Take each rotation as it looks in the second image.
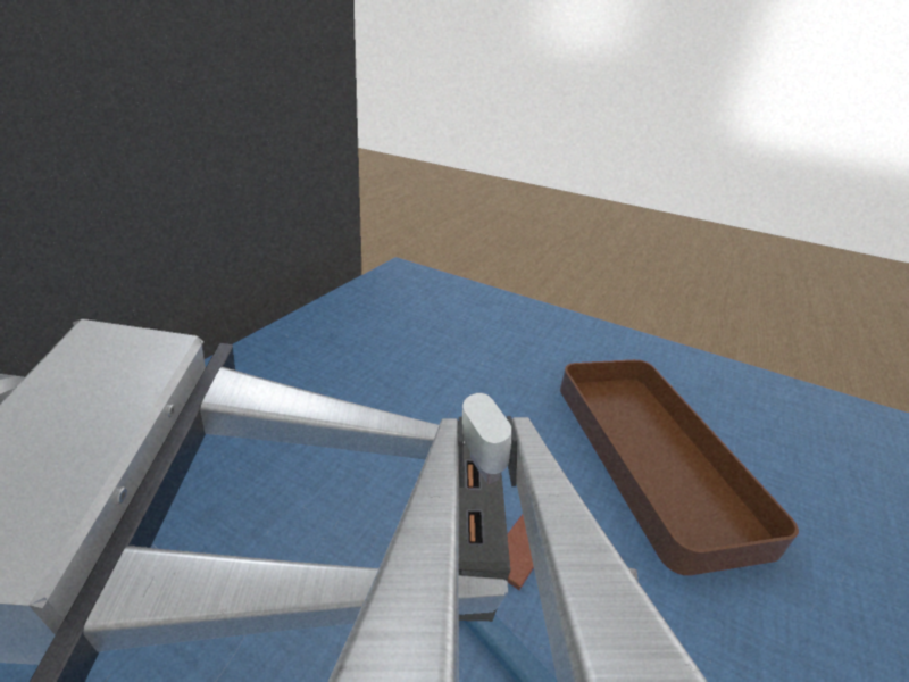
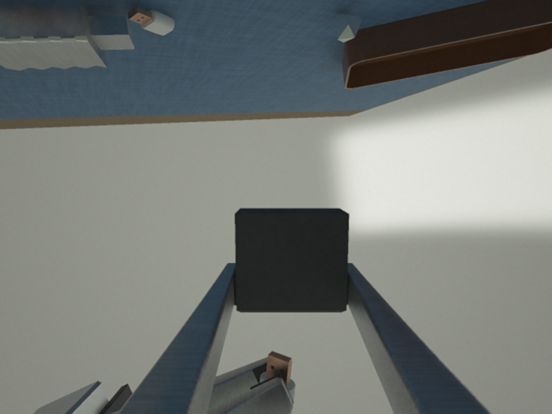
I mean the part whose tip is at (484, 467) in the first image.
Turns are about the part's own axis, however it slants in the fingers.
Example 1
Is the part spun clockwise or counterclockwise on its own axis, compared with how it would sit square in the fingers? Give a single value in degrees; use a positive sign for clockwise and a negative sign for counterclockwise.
28
